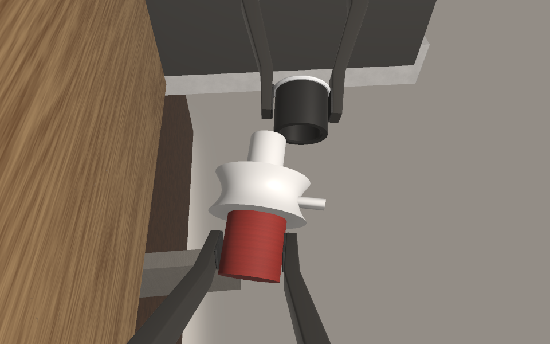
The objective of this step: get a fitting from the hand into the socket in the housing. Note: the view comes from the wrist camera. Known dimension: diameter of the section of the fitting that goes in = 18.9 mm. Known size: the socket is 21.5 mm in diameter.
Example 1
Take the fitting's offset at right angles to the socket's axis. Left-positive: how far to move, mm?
-16.6 mm
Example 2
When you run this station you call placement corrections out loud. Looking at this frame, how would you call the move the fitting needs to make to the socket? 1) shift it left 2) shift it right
2
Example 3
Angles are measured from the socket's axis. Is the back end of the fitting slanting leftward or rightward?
It slants leftward.
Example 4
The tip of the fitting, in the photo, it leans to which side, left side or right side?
right
